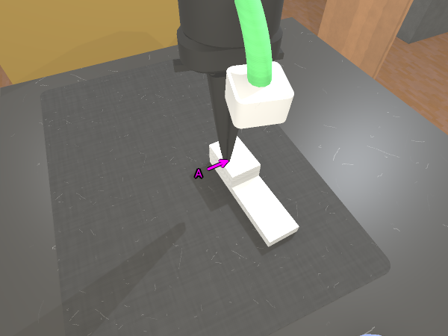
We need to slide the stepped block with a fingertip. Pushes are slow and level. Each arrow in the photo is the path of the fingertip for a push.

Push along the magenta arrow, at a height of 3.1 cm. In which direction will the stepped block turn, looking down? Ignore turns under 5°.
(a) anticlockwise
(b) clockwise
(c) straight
b
